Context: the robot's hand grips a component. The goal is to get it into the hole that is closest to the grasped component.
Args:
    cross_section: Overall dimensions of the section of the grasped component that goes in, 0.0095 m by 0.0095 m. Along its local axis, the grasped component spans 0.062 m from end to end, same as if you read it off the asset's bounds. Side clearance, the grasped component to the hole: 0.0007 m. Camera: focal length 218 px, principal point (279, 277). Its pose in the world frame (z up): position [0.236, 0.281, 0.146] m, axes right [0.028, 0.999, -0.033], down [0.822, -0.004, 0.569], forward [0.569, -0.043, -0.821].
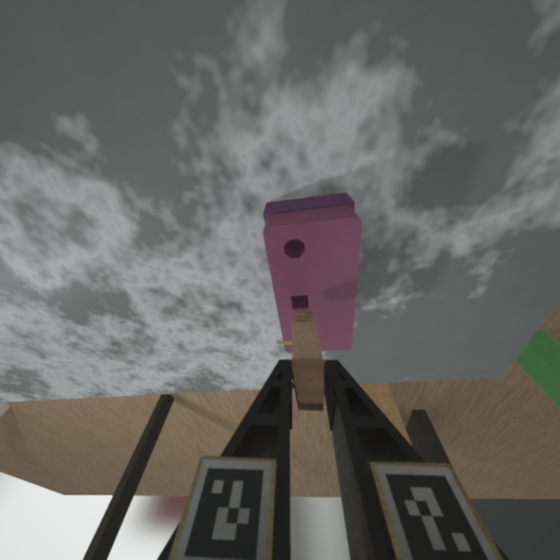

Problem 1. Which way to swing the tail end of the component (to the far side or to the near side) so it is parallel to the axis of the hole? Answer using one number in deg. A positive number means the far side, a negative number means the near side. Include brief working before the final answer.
If it were straight, the component would be seen about 45° from end-on
It's seen about 28° from end-on
Its tail end leans 45 - 28 = 17° to the near side, so its tip points to the far side
=> 17
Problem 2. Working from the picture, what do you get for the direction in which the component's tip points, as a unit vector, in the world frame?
[0.29, 0.02, -0.96]
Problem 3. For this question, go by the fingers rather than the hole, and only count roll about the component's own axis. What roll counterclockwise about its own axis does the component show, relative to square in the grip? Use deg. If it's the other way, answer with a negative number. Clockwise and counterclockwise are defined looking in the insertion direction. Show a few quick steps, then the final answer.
Across its tip, its midline runs from (295, 316) to (310, 316)
Square in the fingers, that would run from (295, 316) to (310, 316)
So it's rolled about 0°
=> 0
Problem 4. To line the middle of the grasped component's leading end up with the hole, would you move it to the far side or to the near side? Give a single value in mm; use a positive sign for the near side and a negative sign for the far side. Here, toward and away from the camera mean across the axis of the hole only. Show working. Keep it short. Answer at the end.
Tip at (303, 316), hole at (300, 302)
Gap along the axis ≈ 10.8 mm
Pushed straight in, it lands at (302, 304)
Its miss has a component of 1.6 px to the far side
Scale that way ≈ 1.19 px/mm
Offset = 1.6 / 1.19 = 1.3 mm
=> 1.3
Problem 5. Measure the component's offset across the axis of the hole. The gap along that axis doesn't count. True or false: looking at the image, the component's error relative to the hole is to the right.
True
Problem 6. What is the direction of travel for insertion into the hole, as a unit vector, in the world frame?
[0.00, 0.00, -1.00]
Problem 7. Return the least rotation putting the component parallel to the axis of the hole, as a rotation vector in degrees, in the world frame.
[-1, 17, 0]
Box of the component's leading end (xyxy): [295, 309, 310, 323]
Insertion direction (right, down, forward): [0.03, -0.57, 0.82]
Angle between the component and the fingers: 8°
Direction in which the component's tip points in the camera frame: [0.06, -0.30, 0.95]
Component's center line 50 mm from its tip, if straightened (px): (309, 404)
